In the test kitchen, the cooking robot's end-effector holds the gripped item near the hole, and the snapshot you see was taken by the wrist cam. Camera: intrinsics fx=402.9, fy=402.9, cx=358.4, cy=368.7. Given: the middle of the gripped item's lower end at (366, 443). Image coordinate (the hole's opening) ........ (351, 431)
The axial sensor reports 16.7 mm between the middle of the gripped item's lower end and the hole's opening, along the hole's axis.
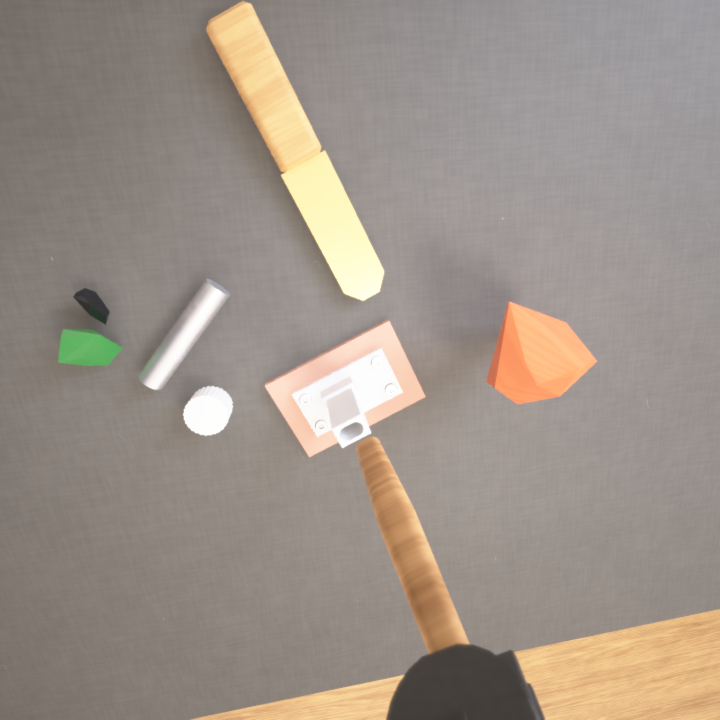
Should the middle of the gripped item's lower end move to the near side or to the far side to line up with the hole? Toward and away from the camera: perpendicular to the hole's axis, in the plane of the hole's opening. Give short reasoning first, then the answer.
Leading end at (366, 443), hole at (351, 431)
Gap along the axis ≈ 16.7 mm
Pushed straight in, it lands at (360, 425)
Its miss has a component of 2.9 px to the near side
Scale that way ≈ 2.03 px/mm
Offset = 2.9 / 2.03 = 1.4 mm
So: Far side
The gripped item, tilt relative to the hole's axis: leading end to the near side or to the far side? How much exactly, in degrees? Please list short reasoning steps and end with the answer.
Leading end at (366, 443)
50 mm back along its center line: (388, 498)
If it were straight, that would be at (393, 524)
The difference has a component of 24.0 px to the near side
At about 2.93 px/mm, that's 24.0 / 2.93 = 8.2 mm
Its rear end leans asin(8.2 / 50) = 9° that way, so its leading end points to the far side
So: Far side, 9 degrees
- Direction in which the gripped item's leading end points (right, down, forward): [-0.11, -0.13, 0.99]
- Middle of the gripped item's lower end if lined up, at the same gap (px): (356, 449)
